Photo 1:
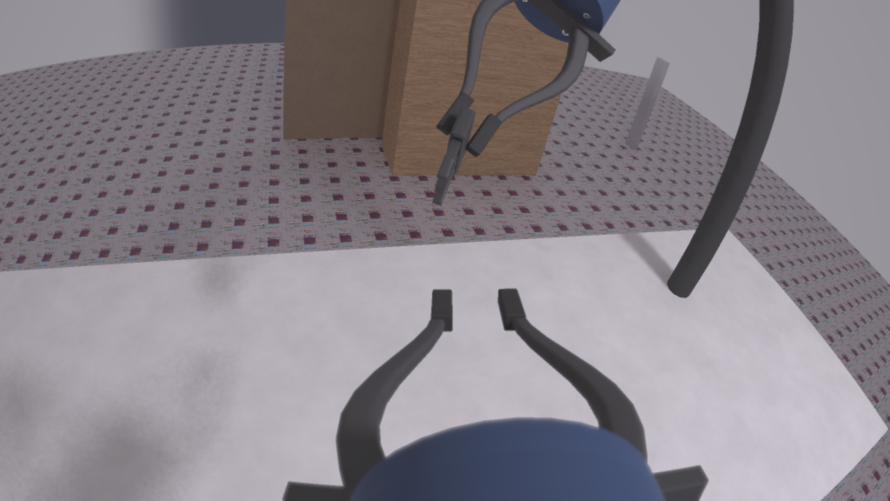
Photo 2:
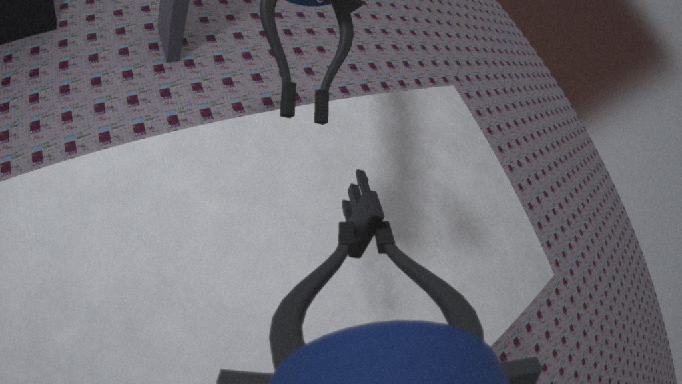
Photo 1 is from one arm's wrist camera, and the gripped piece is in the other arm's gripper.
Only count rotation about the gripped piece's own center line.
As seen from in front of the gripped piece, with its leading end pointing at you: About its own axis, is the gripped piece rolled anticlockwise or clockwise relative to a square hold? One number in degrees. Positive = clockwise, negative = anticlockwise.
-20.3
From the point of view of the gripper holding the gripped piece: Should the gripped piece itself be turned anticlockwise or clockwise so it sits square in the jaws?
anticlockwise
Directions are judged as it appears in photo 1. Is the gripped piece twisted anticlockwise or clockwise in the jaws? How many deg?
anticlockwise, 20.3 degrees
